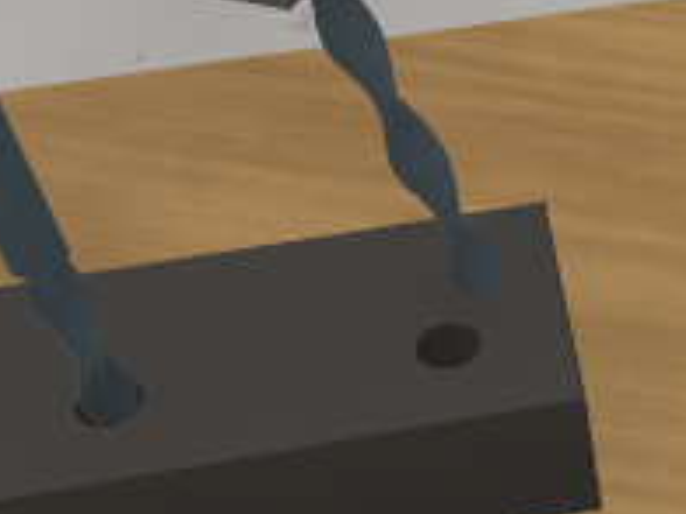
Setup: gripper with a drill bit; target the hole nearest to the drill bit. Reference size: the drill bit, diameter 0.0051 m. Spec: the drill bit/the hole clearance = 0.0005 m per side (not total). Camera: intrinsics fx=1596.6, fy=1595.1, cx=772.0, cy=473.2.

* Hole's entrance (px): (448, 345)
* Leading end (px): (486, 285)
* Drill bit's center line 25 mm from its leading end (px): (362, 55)
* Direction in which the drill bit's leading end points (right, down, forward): [0.32, 0.72, 0.61]
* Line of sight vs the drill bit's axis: 62°
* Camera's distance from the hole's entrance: 15.4 cm
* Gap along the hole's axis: 1.8 mm
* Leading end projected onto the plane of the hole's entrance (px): (489, 298)
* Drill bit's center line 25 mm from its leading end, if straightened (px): (442, 69)
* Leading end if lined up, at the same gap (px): (444, 332)
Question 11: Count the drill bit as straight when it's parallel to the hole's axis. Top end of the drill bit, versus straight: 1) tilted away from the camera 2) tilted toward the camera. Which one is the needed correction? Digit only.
2
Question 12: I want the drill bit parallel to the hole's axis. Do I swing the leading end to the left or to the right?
Left
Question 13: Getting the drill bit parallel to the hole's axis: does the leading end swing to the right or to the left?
Left
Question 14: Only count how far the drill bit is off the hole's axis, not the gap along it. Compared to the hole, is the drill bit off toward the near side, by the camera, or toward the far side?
Toward the far side, 5.2 mm.
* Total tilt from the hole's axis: 21°
